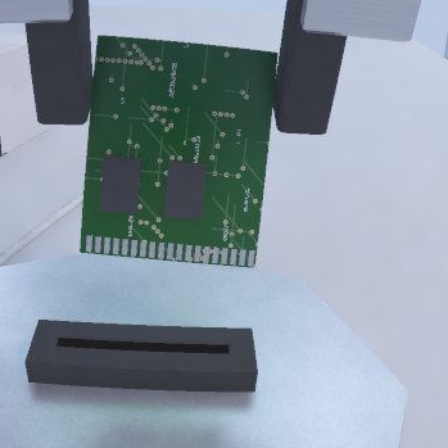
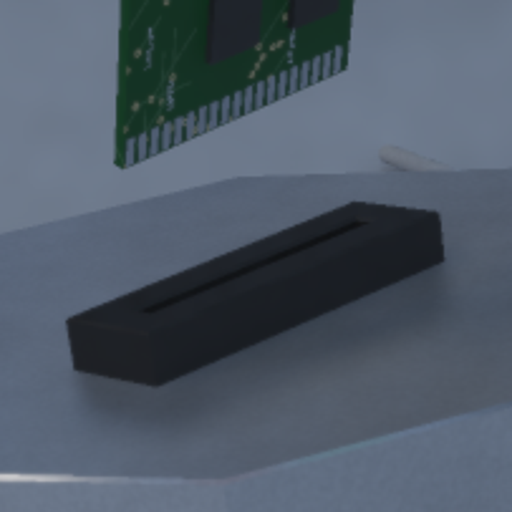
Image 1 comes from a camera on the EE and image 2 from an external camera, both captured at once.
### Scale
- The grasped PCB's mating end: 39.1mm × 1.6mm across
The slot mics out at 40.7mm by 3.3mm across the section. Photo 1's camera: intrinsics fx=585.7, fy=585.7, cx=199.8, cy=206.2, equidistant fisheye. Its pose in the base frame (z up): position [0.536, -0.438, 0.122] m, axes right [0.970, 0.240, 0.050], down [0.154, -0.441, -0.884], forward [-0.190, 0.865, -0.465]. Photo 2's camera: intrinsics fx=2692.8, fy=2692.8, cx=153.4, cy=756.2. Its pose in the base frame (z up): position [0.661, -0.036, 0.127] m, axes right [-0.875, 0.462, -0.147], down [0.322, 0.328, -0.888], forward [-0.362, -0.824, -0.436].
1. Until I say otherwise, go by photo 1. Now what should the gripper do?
Swing the grasped PCB's tail end 4° left and 19° to the near side, pivoting on its leading end. Shift the grasped PCB 6 mm left and 5 mm to the near side. Then guide it straight in.

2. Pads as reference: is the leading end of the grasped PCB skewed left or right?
left
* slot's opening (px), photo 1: (142, 345)
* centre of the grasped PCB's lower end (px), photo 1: (167, 260)
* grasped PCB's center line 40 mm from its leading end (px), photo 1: (184, 78)
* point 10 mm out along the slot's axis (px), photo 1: (141, 311)
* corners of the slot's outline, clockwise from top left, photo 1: (58, 335), (228, 343), (229, 352), (55, 344)
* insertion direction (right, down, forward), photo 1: [-0.05, 0.88, 0.46]
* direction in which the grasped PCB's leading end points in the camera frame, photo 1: [-0.10, 0.99, 0.14]
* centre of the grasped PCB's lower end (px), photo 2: (233, 117)
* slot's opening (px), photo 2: (257, 262)
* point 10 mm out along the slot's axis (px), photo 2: (247, 187)
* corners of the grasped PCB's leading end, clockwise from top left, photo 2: (114, 165), (337, 66), (346, 71), (123, 170)
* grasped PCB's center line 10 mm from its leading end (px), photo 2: (239, 43)
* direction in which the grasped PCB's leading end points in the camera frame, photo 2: [-0.04, 0.74, 0.68]
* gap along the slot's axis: 21 mm
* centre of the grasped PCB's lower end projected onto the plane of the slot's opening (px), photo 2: (255, 279)
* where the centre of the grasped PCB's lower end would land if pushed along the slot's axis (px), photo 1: (165, 332)

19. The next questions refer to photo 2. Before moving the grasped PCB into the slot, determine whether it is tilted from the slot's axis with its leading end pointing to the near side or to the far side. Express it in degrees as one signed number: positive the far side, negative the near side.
17

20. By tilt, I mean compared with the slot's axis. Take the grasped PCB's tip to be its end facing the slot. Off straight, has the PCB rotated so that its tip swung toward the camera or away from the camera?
Away from the camera
